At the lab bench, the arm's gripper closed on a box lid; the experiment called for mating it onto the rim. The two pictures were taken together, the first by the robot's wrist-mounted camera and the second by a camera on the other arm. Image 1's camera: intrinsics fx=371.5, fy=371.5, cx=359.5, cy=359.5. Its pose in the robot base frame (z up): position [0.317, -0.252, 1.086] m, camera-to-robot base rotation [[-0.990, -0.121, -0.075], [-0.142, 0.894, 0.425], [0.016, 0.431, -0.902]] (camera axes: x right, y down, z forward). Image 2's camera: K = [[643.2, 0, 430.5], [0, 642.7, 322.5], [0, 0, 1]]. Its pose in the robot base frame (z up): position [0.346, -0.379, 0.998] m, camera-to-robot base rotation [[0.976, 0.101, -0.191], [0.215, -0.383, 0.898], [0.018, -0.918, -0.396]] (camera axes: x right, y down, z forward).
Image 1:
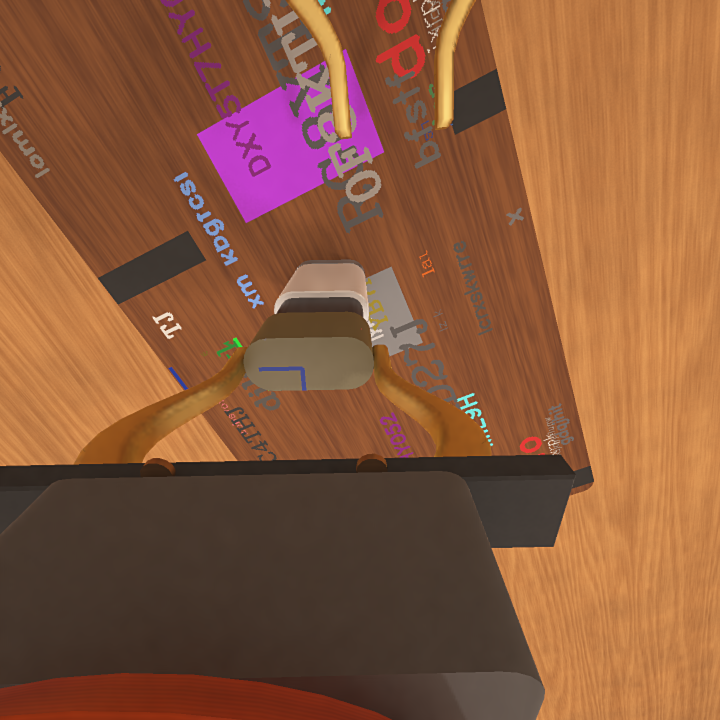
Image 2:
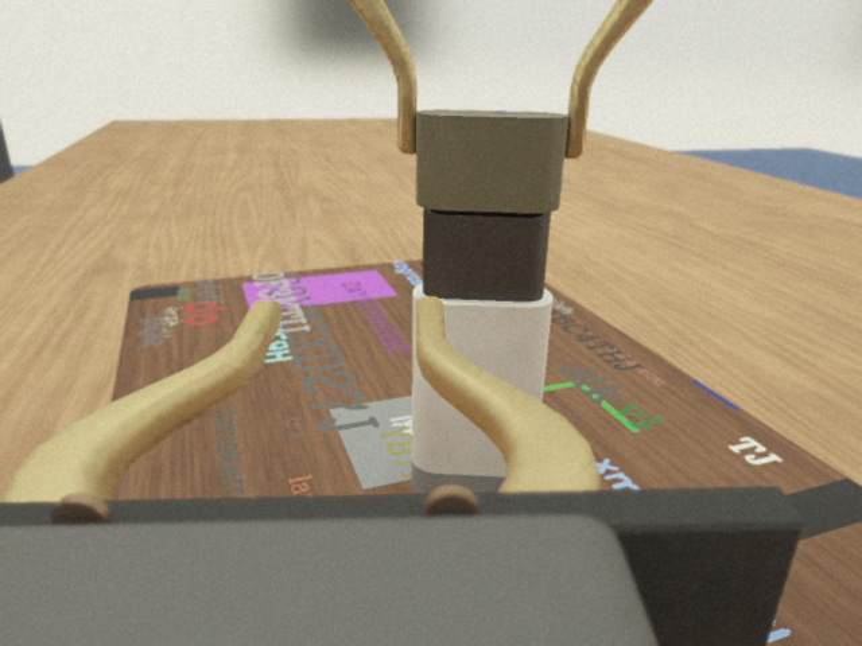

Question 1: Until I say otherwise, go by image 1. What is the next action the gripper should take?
It's lined up and straight, so push it straight on.

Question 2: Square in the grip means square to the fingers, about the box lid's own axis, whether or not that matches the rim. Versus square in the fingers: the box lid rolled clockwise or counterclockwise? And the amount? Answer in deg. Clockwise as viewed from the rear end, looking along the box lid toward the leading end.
0.0°
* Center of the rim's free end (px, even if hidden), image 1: (316, 333)
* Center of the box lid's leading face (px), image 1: (316, 335)
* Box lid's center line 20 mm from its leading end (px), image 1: (310, 358)
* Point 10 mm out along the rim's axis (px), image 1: (314, 344)
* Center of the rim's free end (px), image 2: (486, 211)
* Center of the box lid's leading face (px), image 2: (487, 204)
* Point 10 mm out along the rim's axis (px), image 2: (488, 175)
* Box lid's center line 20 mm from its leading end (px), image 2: (491, 131)
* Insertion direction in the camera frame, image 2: [-0.02, 0.92, 0.40]
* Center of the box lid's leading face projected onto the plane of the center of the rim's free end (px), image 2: (486, 211)
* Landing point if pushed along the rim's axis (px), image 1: (316, 333)
